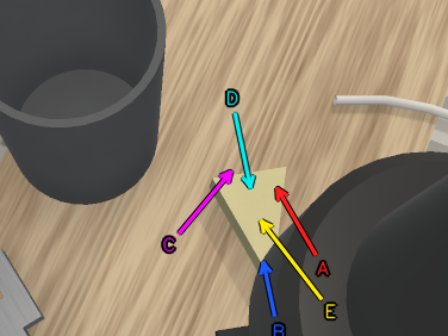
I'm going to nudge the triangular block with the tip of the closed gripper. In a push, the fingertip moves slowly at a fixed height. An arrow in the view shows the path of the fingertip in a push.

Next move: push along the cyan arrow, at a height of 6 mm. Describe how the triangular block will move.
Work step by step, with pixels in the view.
The push goes from [235, 114] to [250, 186].
In the view, it goes mostly down.
The center of mass is at [254, 211].
The push's line passes through the center of mass.
Pushing down, through the center of mass, slides it with almost no turn.
Answer: It slides along with almost no turn.
